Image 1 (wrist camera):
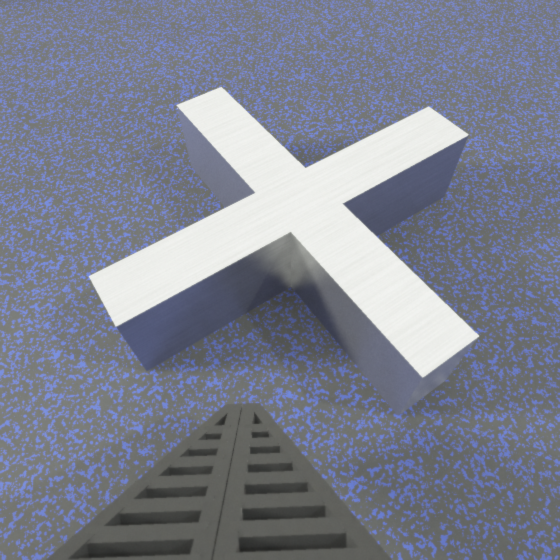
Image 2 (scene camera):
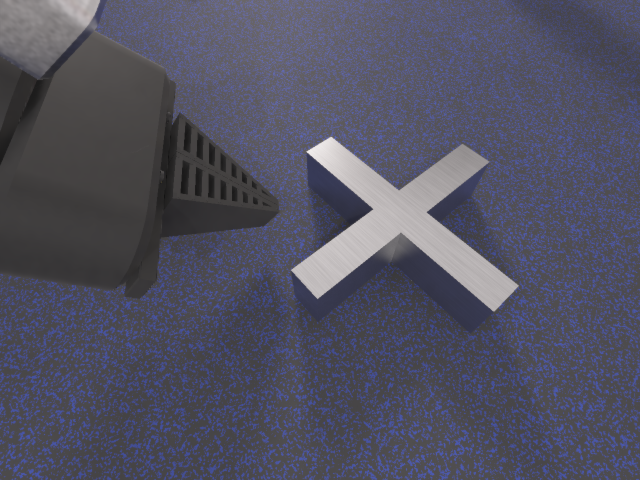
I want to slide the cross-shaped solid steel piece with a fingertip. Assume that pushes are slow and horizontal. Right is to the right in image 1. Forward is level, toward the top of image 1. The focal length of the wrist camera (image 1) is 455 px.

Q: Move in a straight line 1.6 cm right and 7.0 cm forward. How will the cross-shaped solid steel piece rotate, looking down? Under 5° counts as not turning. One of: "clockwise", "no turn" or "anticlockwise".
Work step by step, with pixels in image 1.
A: The push goes from (244, 430) to (302, 210).
In image 1, it goes mostly up.
The center of mass is at (297, 229). Projected to the push's height, it's at (298, 223).
The push's line passes through the center of mass.
Pushing up, through the center of mass, slides it with almost no turn.
Answer: no turn
